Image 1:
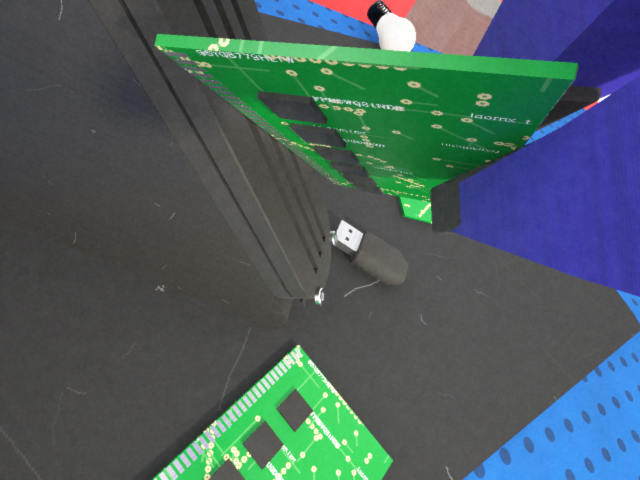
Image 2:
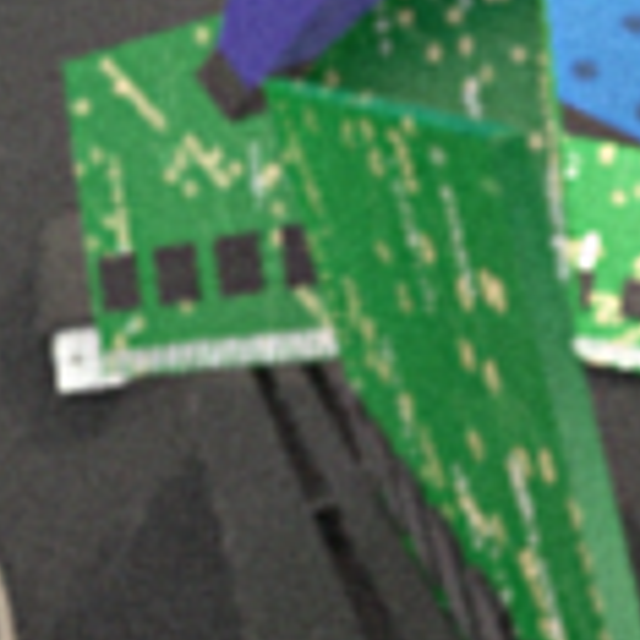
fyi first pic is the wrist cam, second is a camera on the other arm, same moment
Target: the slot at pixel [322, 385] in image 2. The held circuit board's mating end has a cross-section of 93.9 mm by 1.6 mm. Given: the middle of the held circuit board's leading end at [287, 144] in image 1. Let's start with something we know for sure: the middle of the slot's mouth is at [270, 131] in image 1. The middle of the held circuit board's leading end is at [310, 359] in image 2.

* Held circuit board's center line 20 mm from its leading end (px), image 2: [293, 216]
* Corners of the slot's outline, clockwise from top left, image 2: [278, 328], [294, 323], [390, 471], [366, 479]
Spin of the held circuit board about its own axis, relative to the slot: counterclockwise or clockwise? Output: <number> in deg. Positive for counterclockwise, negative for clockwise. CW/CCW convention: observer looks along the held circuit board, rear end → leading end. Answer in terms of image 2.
+39
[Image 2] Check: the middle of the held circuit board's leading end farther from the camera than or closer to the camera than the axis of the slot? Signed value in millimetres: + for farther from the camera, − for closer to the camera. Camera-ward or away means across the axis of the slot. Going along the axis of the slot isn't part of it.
+4.6
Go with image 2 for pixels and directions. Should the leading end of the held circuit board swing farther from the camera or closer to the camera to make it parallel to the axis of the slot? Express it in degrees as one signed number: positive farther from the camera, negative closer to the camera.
+11
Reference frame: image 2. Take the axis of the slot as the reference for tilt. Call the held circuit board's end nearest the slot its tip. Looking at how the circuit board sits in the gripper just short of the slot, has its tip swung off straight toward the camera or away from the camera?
Its tip has swung 11° toward the camera.
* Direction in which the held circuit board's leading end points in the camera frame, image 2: [0.11, 0.99, 0.06]
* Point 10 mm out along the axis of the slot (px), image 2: [302, 316]
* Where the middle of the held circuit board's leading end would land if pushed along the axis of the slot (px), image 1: [277, 146]
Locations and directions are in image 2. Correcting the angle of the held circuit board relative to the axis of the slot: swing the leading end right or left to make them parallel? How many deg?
Right, 9°
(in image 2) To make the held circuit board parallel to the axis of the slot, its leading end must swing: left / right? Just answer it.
Right
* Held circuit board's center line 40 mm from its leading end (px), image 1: [451, 171]
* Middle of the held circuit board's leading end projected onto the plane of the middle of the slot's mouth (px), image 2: [316, 379]
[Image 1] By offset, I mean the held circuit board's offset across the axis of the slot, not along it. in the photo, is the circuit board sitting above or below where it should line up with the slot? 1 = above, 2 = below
2
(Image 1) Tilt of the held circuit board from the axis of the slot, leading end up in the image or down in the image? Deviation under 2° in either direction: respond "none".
Up
